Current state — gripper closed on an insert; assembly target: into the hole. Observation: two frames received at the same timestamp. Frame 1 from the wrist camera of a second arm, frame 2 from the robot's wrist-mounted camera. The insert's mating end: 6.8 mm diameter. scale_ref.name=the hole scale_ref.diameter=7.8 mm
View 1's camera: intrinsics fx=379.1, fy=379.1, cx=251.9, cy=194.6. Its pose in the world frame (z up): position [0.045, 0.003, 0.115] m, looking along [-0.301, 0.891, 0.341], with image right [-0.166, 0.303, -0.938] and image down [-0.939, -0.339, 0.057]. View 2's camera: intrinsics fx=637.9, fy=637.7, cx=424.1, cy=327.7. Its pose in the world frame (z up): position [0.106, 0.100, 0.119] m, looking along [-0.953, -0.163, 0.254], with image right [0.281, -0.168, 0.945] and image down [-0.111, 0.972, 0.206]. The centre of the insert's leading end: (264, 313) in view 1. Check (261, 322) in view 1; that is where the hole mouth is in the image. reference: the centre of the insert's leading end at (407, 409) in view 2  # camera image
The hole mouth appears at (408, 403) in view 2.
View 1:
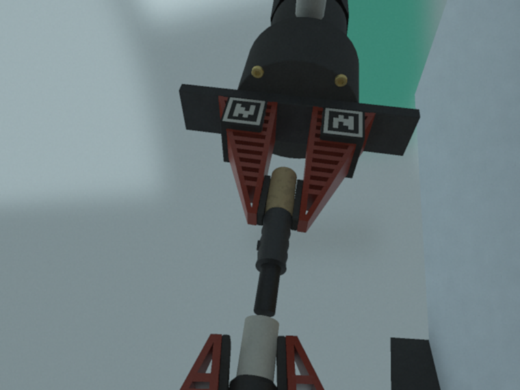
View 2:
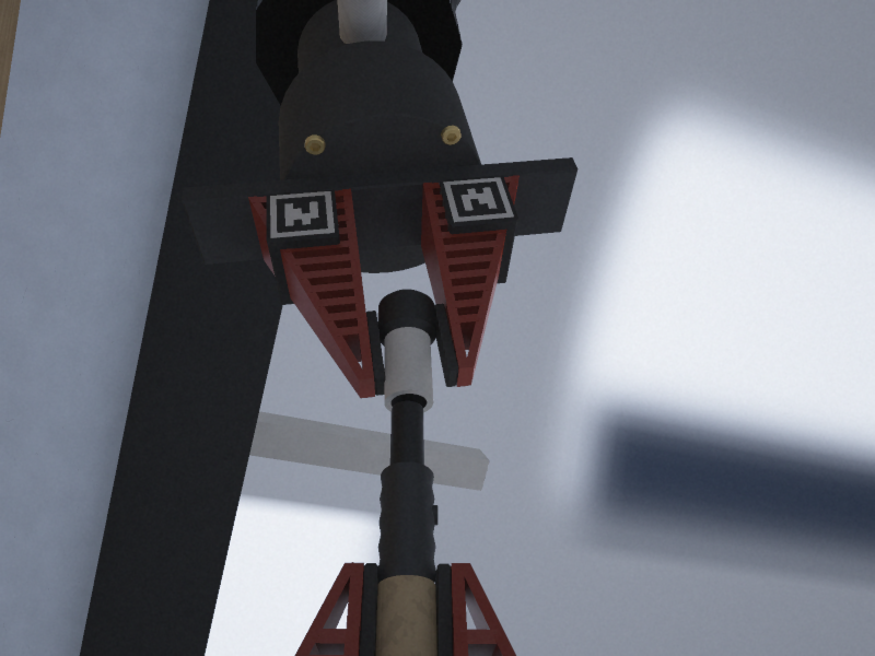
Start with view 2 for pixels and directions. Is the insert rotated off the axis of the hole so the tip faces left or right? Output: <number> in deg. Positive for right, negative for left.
1

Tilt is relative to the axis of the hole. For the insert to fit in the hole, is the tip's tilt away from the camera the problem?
Yes

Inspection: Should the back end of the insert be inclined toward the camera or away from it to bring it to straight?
The back end should be inclined 2° away from the camera.

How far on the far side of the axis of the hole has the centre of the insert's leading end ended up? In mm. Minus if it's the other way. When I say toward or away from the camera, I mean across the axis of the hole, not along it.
-1

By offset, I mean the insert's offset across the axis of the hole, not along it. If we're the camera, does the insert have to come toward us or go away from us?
away from us
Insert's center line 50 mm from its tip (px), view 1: (282, 187)
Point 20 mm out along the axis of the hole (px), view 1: (269, 264)
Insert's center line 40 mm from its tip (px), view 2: (406, 608)
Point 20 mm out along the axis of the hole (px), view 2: (411, 491)
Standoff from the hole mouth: 2 mm
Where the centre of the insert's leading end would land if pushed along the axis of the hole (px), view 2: (407, 399)
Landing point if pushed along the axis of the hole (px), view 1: (263, 320)

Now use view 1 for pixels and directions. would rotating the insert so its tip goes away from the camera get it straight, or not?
no

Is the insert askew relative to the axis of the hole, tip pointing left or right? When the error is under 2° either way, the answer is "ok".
ok

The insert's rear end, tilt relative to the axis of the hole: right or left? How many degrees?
Right, 1°
